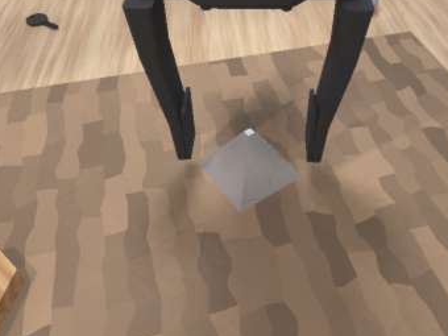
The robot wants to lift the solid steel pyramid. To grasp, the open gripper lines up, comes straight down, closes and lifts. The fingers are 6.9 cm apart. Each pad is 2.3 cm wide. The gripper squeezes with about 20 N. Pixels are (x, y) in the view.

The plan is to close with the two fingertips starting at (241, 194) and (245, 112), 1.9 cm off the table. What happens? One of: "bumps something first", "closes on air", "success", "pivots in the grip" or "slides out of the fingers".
slides out of the fingers
